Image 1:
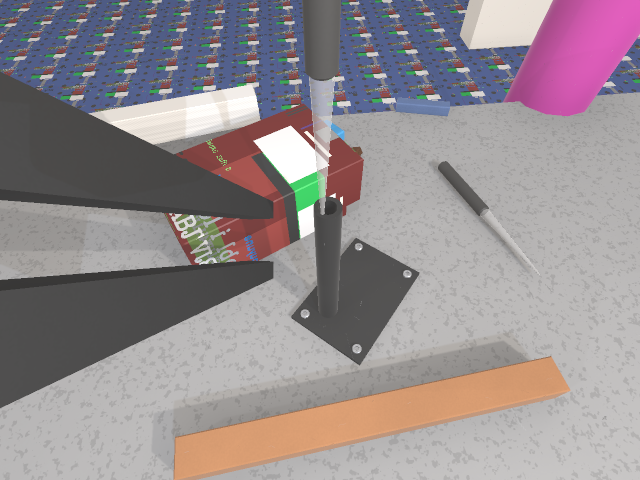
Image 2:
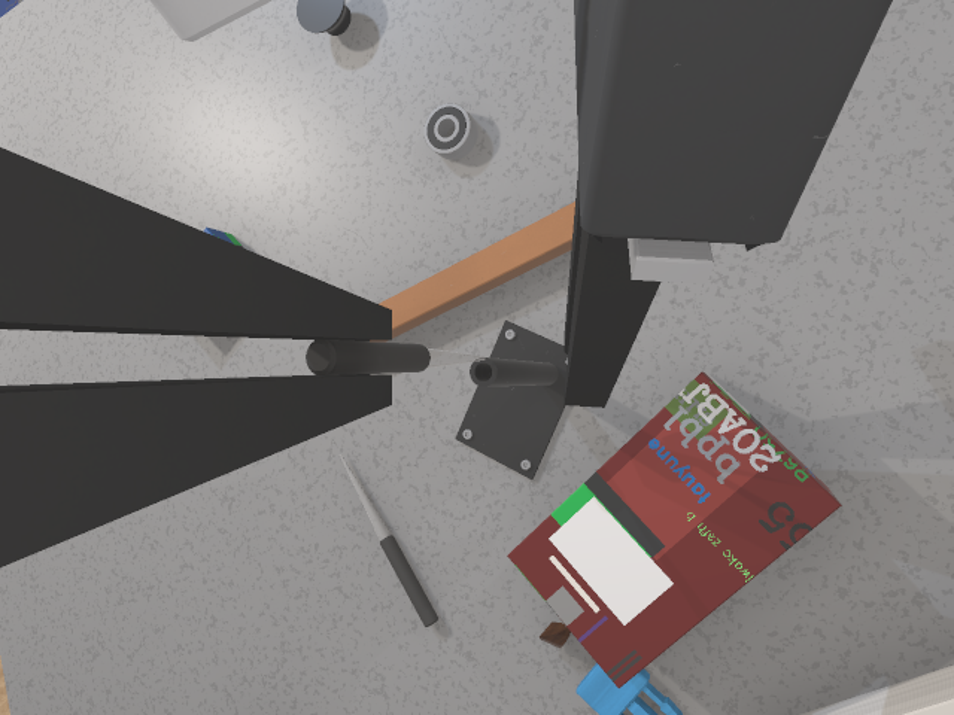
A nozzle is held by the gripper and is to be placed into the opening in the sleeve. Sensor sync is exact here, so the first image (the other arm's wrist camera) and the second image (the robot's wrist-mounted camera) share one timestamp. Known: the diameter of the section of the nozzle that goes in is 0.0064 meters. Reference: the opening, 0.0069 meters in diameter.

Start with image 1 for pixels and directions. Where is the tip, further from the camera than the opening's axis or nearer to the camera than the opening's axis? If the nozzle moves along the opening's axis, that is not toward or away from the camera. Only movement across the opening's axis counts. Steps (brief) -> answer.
Image 1: tip at (322, 213), opening at (327, 207)
Image 2: tip at (483, 358), opening at (483, 372)
Let g be the gap along the axis, d the offset away from image 1's camera, and s the offset to the right in image 1
s ≈ -2.0 mm
In image 1 it looks -2.1 mm out along the axis: 0.66 g + 0.76 d + 0.01 s = -2.1
In image 2 it looks -4.9 mm across the axis (down is positive): 0.97 d + 0.23 s = -4.9
Solving: g = 2.1 mm, d = -4.6 mm
So: nearer
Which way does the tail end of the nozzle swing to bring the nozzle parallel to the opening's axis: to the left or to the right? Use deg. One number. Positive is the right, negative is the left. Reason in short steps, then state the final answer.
Tip at (322, 213)
50 mm back along its center line: (321, 78)
If it were straight, that would be at (319, 81)
The difference has a component of 2.1 px to the right
At about 4.09 px/mm, that's 2.1 / 4.09 = 0.5 mm
Its tail end leans asin(0.5 / 50) = 1° that way, so its tip points to the left
So: -1
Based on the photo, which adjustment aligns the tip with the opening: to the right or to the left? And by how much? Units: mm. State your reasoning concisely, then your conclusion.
Tip at (322, 213), opening at (327, 207)
Gap along the axis ≈ 2.1 mm
Pushed straight in, it lands at (322, 217)
Its miss has a component of 5.5 px to the left
Scale that way ≈ 2.76 px/mm
Offset = 5.5 / 2.76 = 2.0 mm
So: 2.0 mm right
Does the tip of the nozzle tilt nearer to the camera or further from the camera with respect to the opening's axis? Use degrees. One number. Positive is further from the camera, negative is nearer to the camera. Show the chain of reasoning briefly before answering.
Tip at (322, 213)
50 mm back along its center line: (321, 78)
If it were straight, that would be at (319, 81)
The difference has a component of 2.8 px further from the camera
At about 2.27 px/mm, that's 2.8 / 2.27 = 1.2 mm
Its tail end leans asin(1.2 / 50) = 1° that way, so its tip points nearer to the camera
So: -1
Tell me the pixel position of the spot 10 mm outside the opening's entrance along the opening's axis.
(327, 188)
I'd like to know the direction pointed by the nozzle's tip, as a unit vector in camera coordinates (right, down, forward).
[0.01, 0.61, 0.80]
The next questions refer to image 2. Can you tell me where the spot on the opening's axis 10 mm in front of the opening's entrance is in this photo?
(472, 371)
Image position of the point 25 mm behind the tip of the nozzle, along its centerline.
(455, 358)
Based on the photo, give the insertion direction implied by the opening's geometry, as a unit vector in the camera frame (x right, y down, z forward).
[0.37, 0.03, 0.93]
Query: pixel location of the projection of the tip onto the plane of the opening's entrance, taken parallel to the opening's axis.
(485, 358)
